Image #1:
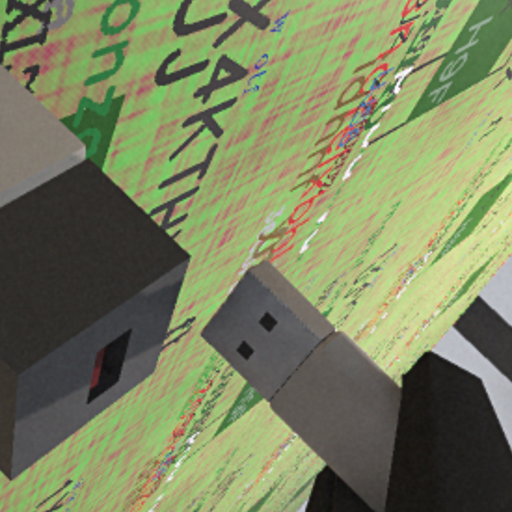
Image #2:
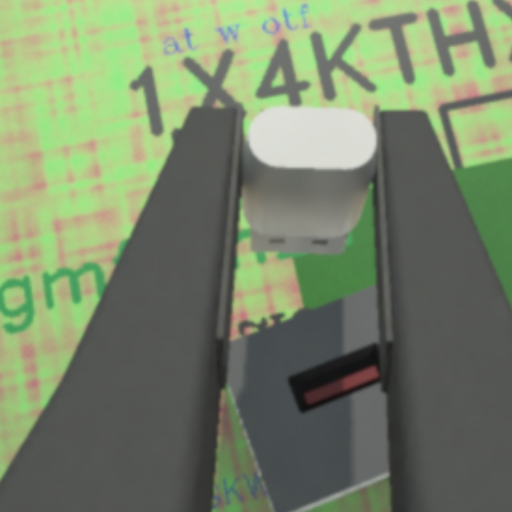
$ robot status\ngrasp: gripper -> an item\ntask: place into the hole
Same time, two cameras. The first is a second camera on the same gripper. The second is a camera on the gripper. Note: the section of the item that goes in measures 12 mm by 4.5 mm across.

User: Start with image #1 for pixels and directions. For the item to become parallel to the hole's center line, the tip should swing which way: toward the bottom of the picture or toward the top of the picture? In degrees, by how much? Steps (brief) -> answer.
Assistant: Tip at [232, 296]
20 mm back along its center line: [350, 414]
If it were straight, that would be at [351, 411]
The difference has a component of 1.8 px toward the bottom of the picture
At about 8.33 px/mm, that's 1.8 / 8.33 = 0.2 mm
Its back end leans asin(0.2 / 20) = 1° that way, so its tip points toward the top of the picture
Final answer: Down, 1°
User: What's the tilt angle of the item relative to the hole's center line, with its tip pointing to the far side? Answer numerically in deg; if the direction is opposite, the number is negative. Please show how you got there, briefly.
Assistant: If it were straight, the item would be seen about 75° from end-on
It's seen about 79° from end-on
Its back end leans 79 - 75 = 4° to the far side, so its tip points to the near side
Final answer: -4
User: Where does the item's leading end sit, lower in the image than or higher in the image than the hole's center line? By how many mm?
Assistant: Higher, 15.5 mm
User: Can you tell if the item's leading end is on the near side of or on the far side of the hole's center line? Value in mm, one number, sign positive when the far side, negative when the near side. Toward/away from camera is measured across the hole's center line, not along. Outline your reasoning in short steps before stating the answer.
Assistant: Tip at [232, 296], hole at [108, 367]
Gap along the axis ≈ 1.5 mm
Pushed straight in, it lands at [223, 288]
Its miss has a component of 25.0 px to the far side
Scale that way ≈ 2.47 px/mm
Offset = 25.0 / 2.47 = 10.1 mm
Final answer: 10.1
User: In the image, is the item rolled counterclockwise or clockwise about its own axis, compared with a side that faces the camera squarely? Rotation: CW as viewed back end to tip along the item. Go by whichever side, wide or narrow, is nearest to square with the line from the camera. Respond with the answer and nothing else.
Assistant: Counterclockwise
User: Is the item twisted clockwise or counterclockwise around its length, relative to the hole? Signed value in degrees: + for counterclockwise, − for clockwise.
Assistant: -22
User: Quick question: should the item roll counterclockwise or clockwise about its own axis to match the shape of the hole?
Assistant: Counterclockwise
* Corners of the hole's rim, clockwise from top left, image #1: [97, 351], [132, 326], [118, 381], [86, 405]
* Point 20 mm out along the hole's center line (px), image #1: [240, 495]
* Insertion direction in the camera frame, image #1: [-0.72, -0.69, 0.05]
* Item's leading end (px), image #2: [296, 236]
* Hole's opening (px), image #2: [339, 377]
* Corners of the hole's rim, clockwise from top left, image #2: [286, 377], [377, 341], [392, 377], [300, 414]
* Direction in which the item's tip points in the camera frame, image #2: [-0.05, 0.37, 0.93]
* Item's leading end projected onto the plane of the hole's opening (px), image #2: [296, 239]
